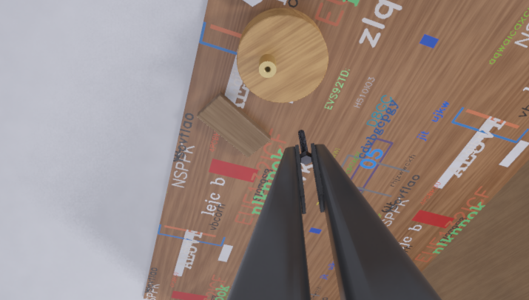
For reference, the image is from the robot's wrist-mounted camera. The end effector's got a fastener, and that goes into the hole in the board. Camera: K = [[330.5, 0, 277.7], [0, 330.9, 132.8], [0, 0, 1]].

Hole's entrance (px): (267, 69)
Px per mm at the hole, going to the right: 1.6
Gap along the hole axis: 7.69 cm
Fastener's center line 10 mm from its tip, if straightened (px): (303, 145)
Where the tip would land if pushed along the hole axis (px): (291, 65)
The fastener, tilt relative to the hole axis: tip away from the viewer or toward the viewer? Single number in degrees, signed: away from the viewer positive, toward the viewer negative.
-0.6
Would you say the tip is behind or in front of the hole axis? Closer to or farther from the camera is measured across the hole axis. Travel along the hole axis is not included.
In front
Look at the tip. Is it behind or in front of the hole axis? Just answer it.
In front
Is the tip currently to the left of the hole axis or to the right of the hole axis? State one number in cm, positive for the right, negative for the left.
1.52
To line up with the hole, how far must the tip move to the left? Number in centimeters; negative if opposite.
1.52
